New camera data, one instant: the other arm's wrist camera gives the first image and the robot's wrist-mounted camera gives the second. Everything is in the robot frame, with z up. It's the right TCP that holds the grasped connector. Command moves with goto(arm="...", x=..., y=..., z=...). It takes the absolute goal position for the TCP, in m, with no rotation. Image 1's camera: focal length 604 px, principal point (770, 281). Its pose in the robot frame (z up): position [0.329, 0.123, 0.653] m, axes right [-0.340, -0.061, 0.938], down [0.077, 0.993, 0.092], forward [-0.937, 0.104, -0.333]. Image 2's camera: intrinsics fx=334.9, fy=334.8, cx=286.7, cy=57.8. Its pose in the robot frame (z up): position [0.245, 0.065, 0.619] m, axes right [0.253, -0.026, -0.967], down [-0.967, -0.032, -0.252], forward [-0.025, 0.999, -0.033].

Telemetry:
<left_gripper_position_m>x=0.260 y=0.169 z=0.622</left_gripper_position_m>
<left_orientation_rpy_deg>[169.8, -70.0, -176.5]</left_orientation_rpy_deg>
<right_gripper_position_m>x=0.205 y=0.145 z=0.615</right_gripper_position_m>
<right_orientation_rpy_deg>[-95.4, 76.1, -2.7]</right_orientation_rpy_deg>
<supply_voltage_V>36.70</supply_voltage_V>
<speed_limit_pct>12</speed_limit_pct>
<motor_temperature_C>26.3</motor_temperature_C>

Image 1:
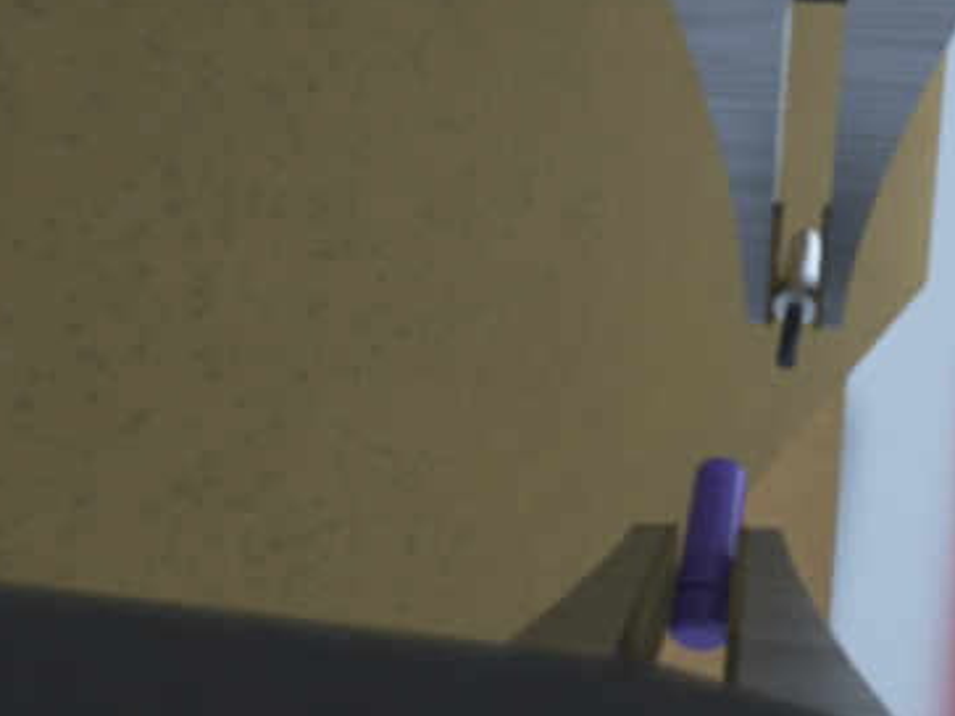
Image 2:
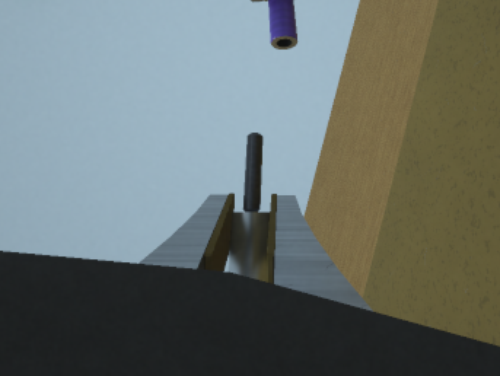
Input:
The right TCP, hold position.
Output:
goto(arm="right", x=0.205, y=0.145, z=0.615)
